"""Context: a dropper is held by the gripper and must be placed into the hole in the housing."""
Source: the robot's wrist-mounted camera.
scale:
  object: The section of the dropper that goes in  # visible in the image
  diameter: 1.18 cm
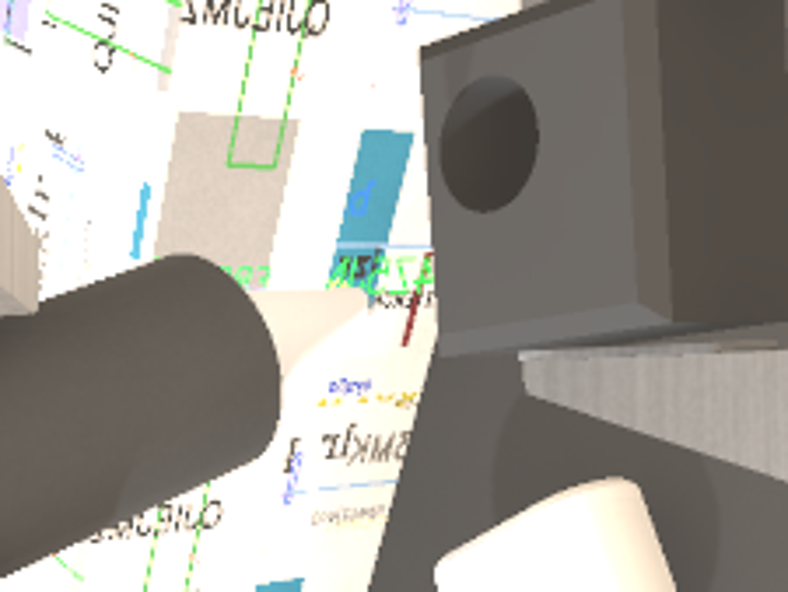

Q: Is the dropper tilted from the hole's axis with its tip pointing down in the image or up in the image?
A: up
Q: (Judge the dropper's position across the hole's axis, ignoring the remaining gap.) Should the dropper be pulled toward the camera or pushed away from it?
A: pulled
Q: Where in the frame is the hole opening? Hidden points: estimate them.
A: (487, 144)
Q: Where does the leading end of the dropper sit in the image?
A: (359, 299)
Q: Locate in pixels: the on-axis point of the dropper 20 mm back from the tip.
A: (206, 362)
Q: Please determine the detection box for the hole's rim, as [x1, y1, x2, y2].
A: [439, 75, 538, 212]
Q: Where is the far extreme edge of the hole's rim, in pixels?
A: (439, 145)
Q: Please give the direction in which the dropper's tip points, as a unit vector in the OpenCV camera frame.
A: [0.72, -0.40, 0.56]
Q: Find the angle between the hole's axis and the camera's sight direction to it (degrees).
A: 42
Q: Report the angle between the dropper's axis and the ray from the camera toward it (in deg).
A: 46
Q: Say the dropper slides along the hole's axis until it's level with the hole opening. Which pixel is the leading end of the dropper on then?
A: (446, 298)
